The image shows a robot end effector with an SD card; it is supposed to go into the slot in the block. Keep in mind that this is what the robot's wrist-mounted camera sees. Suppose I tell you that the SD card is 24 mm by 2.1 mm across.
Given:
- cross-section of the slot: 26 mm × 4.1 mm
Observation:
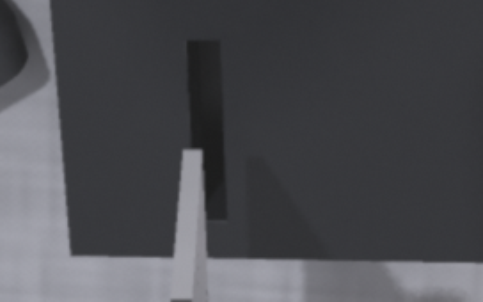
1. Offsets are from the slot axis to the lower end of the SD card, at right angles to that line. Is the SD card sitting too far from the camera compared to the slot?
Yes
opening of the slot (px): (206, 133)
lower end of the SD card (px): (196, 237)
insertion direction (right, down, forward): [0.06, -0.34, 0.94]
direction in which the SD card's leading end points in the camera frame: [0.00, -0.34, 0.94]
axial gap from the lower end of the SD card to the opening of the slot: 15.3 mm
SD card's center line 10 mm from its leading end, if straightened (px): (187, 296)
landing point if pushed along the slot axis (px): (208, 159)
